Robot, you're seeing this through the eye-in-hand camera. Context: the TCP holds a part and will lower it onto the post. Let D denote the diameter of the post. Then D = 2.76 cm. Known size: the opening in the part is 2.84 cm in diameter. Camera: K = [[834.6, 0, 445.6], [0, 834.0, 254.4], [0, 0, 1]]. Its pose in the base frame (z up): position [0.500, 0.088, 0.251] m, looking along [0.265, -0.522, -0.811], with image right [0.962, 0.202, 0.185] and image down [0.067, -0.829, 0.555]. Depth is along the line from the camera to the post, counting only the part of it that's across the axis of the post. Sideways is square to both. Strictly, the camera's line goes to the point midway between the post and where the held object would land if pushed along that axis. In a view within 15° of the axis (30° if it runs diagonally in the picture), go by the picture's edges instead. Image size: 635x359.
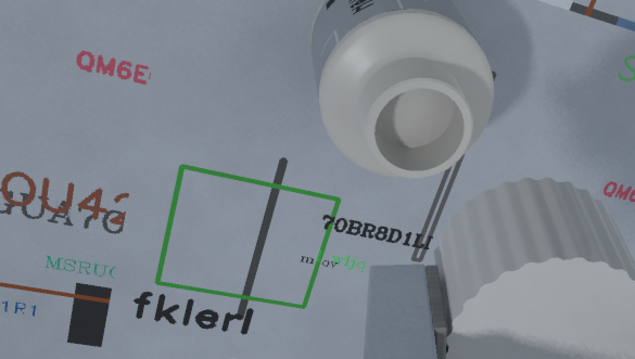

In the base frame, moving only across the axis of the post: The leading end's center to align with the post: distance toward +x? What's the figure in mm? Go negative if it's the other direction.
-7.1

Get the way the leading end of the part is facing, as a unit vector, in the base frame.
[0.09, 0.02, -1.00]

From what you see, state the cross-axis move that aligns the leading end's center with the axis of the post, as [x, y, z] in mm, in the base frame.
[-7.1, -8.0, 0.0]

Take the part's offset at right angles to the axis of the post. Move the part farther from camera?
Yes

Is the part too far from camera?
No

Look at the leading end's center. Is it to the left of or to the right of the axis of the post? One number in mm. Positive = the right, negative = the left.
10.3

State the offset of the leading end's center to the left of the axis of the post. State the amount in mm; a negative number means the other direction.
-10.3

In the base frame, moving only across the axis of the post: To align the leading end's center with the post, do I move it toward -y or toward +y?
-y

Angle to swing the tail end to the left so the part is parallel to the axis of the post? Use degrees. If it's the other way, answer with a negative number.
-5

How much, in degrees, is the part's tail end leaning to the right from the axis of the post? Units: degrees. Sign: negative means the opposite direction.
-5

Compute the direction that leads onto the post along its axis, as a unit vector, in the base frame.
[0.00, 0.00, -1.00]

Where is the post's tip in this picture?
(419, 130)

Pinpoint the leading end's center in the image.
(526, 259)

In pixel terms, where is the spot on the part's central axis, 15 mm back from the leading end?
(542, 311)

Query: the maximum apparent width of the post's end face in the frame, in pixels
106

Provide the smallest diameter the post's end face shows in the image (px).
95

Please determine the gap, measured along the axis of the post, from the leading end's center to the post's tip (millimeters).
68.4

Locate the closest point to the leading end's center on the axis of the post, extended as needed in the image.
(479, 293)

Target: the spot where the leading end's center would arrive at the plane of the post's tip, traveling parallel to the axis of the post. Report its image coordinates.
(453, 104)
